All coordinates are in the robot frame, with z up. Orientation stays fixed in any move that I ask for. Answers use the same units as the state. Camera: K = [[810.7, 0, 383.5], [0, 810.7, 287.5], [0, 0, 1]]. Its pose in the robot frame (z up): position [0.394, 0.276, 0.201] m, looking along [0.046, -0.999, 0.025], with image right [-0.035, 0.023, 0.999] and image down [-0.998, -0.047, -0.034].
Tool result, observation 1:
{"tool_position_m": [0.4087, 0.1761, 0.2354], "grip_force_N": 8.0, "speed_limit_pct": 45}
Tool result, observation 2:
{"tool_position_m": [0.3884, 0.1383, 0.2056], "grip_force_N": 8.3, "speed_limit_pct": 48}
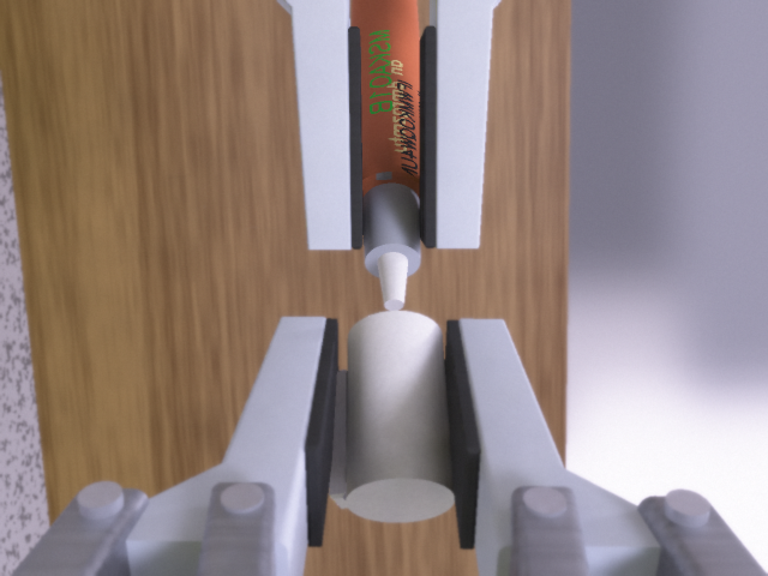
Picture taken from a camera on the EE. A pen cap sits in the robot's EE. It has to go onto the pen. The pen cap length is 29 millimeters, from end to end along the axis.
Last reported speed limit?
48%
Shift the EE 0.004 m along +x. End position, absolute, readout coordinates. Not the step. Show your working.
Now at [0.3884, 0.1383, 0.2056]
Move by [0.0040, 0.0000, 0.0000]
x: 0.3884 + 0.0040 = 0.3924
y: 0.1383 + 0.0000 = 0.1383
z: 0.2056 + 0.0000 = 0.2056
So: [0.3924, 0.1383, 0.2056]
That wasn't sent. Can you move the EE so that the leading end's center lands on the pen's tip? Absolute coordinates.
[0.3940, 0.1308, 0.2059]
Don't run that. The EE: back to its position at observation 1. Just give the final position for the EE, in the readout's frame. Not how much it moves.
[0.4087, 0.1761, 0.2354]
